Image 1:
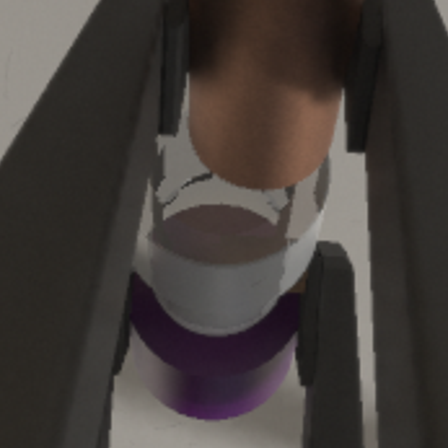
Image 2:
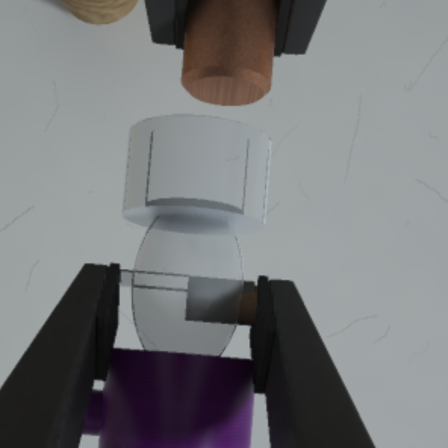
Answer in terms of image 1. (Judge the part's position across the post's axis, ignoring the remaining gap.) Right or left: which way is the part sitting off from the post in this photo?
left
